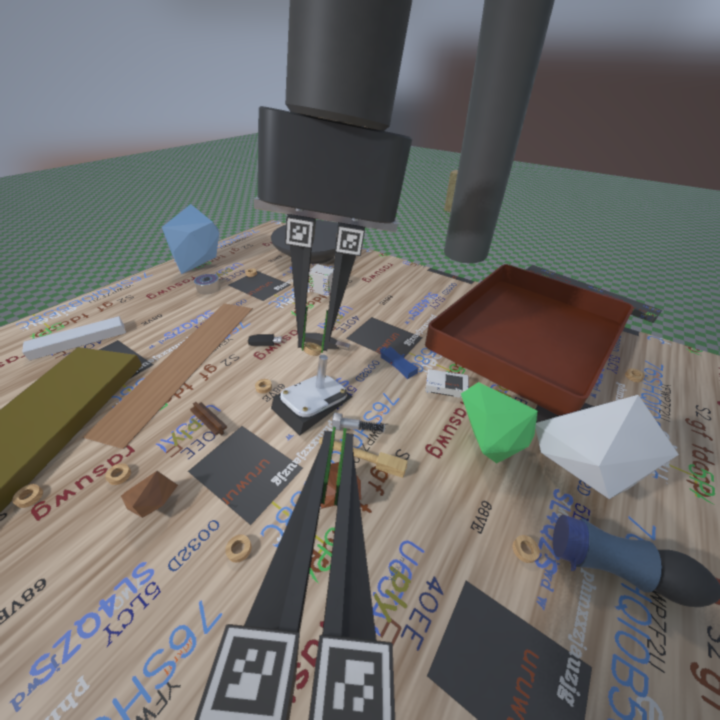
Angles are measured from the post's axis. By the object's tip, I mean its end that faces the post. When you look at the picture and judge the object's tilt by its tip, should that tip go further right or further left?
The tip should go further right.

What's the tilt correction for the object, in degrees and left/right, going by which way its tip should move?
8° right

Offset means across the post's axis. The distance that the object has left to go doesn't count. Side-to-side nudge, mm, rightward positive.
9.6 mm

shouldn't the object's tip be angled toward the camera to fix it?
no

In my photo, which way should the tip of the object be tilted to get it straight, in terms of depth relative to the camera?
Away from the camera
